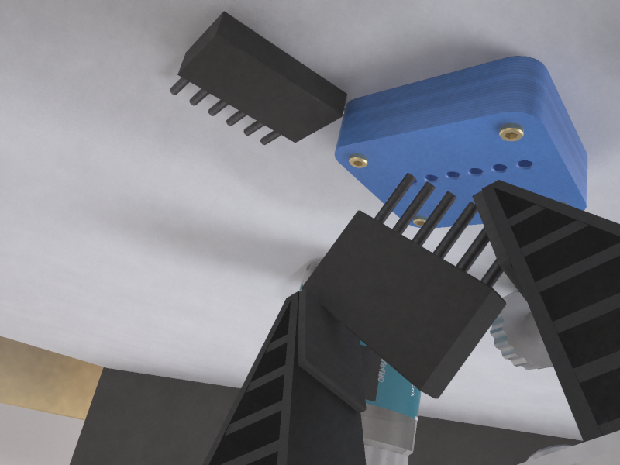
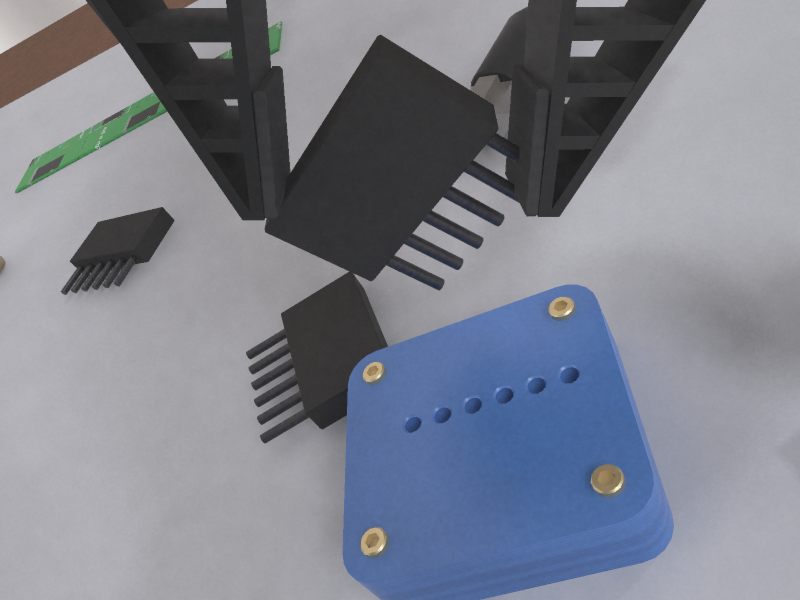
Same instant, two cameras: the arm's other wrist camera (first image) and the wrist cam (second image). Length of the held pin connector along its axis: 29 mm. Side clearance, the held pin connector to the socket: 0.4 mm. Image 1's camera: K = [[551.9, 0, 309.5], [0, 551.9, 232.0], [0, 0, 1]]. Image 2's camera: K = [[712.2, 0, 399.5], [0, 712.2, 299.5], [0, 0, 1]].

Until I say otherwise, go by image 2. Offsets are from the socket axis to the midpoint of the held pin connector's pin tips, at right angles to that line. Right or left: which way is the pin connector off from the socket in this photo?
It's off to the right.

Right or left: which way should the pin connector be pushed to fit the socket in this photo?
It should be pushed to the left.

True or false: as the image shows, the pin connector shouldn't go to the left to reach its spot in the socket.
False

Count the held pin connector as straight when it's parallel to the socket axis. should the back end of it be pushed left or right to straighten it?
right

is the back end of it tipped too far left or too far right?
left

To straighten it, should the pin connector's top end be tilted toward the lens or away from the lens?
Toward the lens, 10 degrees.

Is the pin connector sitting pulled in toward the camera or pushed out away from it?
Pushed out away from the camera, 14 mm.
